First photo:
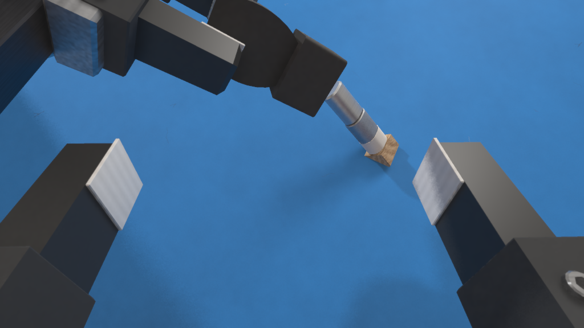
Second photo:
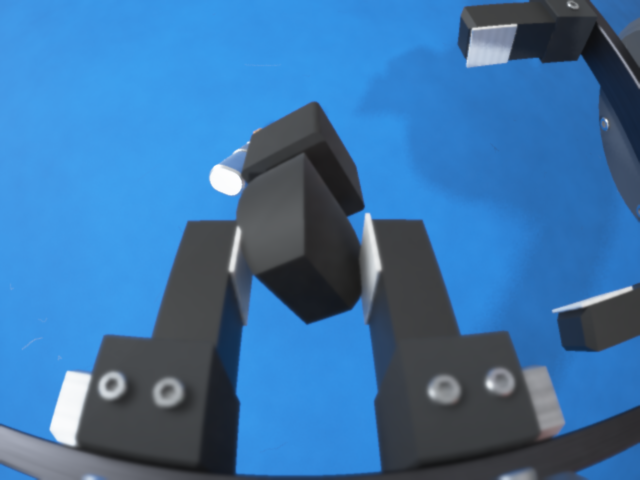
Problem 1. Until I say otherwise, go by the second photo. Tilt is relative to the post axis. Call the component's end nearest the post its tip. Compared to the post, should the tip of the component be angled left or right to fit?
Right.

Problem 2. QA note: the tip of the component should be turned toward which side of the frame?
Right

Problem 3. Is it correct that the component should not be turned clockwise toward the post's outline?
Yes

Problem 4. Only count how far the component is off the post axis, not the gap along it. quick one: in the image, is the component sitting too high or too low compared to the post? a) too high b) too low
a

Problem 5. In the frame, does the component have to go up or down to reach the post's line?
It has to go down in the frame.

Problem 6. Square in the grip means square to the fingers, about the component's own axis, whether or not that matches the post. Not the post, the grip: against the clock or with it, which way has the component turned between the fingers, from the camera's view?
against

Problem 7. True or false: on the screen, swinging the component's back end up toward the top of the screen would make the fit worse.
False

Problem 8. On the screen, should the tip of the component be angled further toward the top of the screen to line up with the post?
No

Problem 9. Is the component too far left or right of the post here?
right

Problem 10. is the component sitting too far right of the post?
yes
